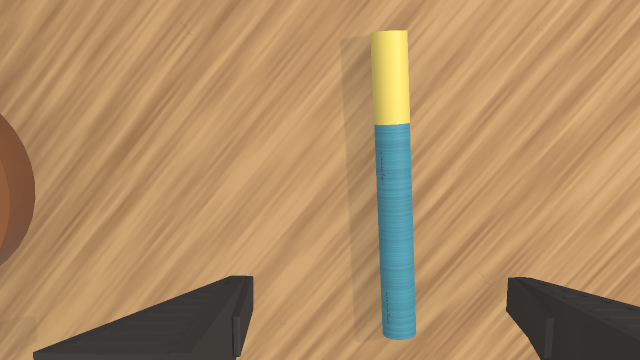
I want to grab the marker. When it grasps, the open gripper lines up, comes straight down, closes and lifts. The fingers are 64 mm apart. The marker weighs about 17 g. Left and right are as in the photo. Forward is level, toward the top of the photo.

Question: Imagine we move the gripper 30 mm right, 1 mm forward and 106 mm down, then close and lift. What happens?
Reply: The fingers miss it, and close on air.

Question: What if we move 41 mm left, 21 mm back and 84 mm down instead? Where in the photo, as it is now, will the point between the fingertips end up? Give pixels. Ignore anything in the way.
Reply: (254, 268)

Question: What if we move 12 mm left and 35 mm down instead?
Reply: (329, 253)
